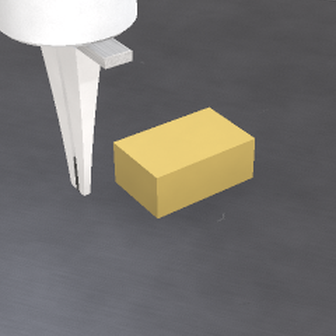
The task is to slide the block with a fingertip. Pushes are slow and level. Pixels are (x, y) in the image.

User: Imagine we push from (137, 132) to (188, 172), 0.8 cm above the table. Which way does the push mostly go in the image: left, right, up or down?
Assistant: right

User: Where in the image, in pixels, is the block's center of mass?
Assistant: (184, 160)

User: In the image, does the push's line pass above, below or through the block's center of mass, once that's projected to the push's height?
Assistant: Through it

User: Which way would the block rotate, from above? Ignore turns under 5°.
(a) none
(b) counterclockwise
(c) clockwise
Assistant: a
